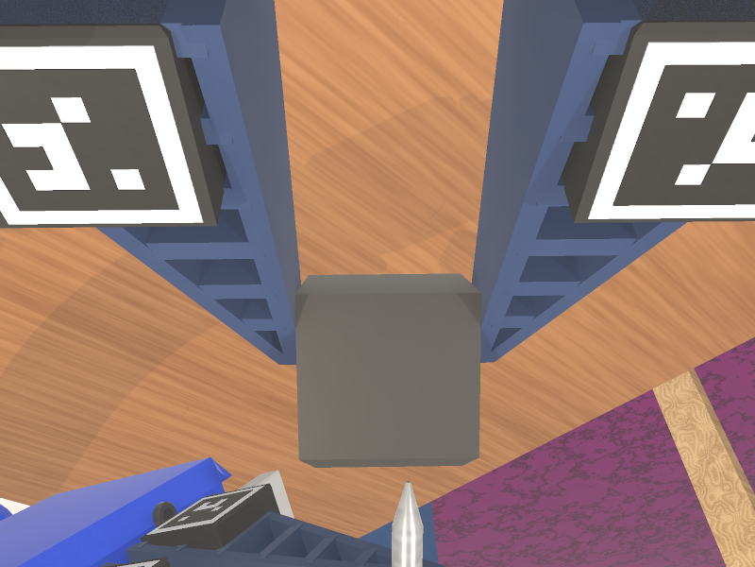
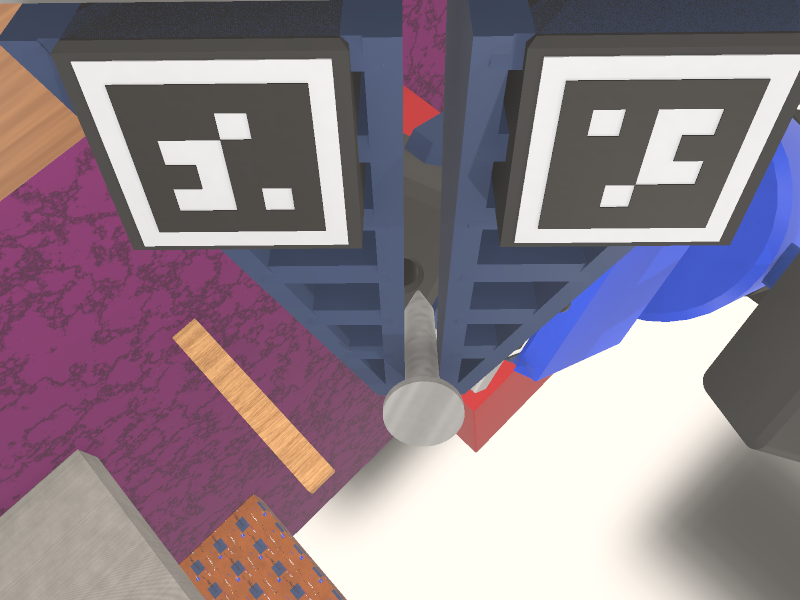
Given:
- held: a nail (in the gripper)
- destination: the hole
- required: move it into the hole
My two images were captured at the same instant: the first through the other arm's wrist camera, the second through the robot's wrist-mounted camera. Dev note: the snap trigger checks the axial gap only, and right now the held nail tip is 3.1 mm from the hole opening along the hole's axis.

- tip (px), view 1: (408, 481)
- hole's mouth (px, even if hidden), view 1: (405, 451)
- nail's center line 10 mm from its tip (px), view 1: (407, 554)
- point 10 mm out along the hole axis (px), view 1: (406, 522)
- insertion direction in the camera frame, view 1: [-0.01, -0.99, -0.14]
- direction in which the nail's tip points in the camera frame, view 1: [0.01, -0.99, -0.14]
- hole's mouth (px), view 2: (402, 274)
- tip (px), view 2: (418, 292)
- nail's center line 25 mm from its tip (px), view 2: (422, 397)
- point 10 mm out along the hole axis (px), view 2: (402, 309)
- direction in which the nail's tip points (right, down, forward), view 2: [0.00, -0.48, 0.88]
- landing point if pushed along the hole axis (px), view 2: (417, 282)
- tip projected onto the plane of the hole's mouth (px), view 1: (408, 458)
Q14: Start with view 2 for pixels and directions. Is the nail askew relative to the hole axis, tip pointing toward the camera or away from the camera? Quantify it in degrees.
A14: away, 0.9°
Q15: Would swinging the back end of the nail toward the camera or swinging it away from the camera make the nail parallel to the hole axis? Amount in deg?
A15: away, 0.9°
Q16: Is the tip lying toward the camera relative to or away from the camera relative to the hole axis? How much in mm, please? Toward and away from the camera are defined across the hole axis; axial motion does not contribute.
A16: away, 1.2 mm
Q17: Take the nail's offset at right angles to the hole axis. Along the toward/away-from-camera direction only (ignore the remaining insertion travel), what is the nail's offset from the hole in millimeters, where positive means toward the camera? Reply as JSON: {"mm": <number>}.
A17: {"mm": -1.2}
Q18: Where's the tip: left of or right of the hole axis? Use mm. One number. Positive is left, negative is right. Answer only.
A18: -2.3
